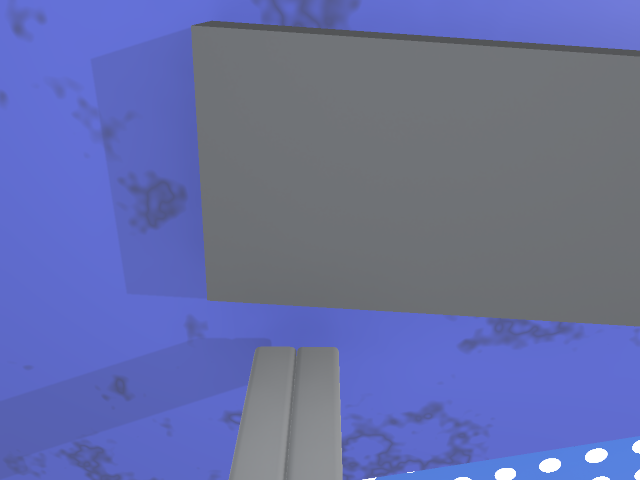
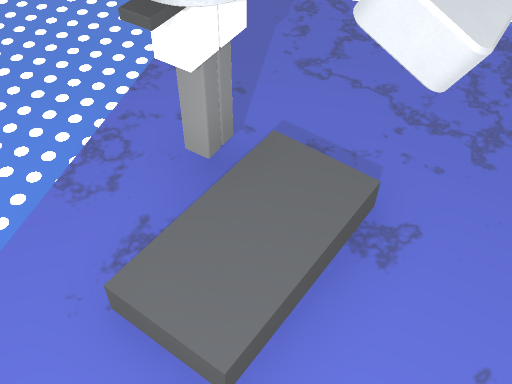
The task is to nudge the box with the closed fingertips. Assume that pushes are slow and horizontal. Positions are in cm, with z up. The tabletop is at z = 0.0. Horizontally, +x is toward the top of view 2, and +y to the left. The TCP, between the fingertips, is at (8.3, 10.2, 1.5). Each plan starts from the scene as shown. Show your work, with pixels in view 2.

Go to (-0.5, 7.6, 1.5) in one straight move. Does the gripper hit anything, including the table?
Path of the gripper's tip: (209, 141) to (252, 264)
Height above the table: 1.5 cm to 1.5 cm
After 2.4 cm, a finger hits the box at (220, 185).
Answer: Yes

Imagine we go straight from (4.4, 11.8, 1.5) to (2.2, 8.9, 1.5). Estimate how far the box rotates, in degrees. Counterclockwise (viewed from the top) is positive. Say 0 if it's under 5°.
Center of mass: (253, 241)
Path: (175, 188) to (227, 219)
The line of the push goes through the center of mass.
That leaves almost no lever to turn it.
Answer: 0
